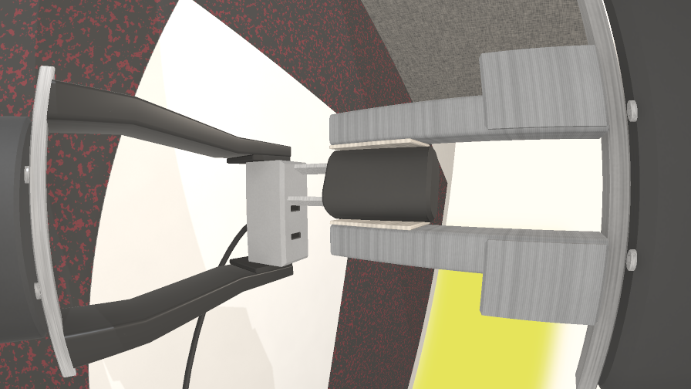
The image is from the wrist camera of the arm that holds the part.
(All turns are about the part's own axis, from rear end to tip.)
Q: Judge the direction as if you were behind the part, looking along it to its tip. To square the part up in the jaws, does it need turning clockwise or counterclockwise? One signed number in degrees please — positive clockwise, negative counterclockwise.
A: -21
